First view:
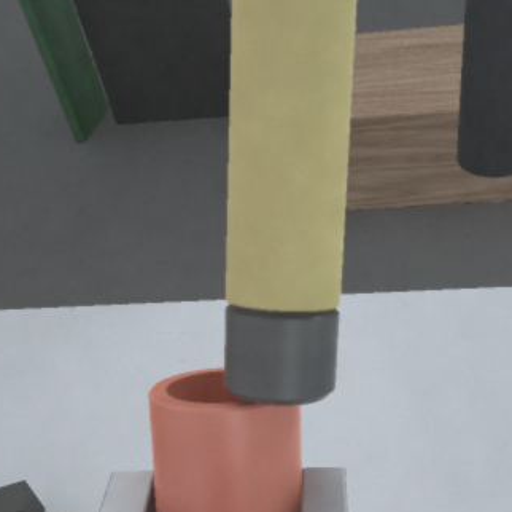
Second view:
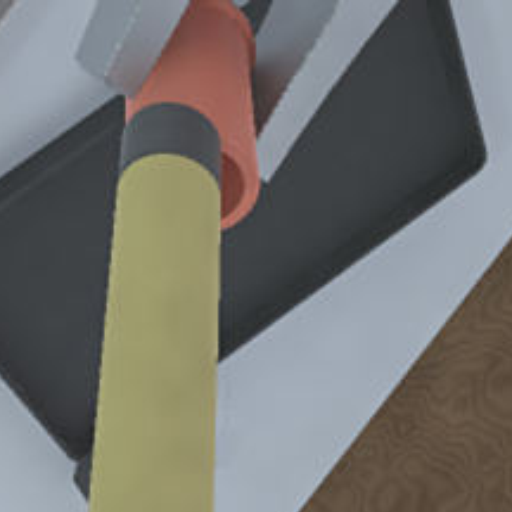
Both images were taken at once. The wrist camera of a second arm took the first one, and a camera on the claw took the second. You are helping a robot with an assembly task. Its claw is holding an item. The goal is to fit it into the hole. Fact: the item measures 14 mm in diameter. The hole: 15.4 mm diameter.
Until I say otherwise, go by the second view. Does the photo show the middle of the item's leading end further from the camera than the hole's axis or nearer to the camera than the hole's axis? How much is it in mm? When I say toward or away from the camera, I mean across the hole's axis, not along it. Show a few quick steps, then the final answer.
The second view: leading end at [172, 140], hole at [193, 186]
The first view: leading end at [279, 392], hole at [225, 385]
Let g be the gap along the axis, d the offset away from the second view's camera, and s the offset to the right in the second view
s ≈ -2.7 mm
In the second view it looks -6.1 mm out along the axis: 0.66 g + 0.75 d + 0.01 s = -6.1
In the first view it looks -1.2 mm out along the axis: 0.96 g + 0.24 d - 0.14 s = -1.2
Solving: g = 0.5 mm, d = -8.5 mm
=> 8.5 mm nearer
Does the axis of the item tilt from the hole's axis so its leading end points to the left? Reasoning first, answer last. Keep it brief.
Leading end at [172, 140]
50 mm back along its center line: [156, 423]
If it were straight, that would be at [184, 427]
The difference has a component of 27.5 px to the left
At about 8.47 px/mm, that's 27.5 / 8.47 = 3.2 mm
Its back end leans asin(3.2 / 50) = 4° that way, so its leading end points to the right
=> no
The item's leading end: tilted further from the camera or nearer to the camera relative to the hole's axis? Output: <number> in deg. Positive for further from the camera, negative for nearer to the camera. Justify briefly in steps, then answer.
If it were straight, the item would be seen about 39° from end-on
It's seen about 39° from end-on
Its back end leans 39 - 39 = 0°
=> 0
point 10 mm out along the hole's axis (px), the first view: [222, 311]
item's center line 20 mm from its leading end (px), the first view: [286, 231]
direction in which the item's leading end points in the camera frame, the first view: [-0.06, 0.98, 0.20]
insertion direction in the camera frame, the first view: [0.00, 0.97, 0.23]
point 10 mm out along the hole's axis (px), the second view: [196, 234]
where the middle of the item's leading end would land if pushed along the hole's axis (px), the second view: [172, 138]
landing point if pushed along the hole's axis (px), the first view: [280, 395]
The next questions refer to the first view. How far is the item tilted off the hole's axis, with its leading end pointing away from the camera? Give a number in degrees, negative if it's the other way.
-1
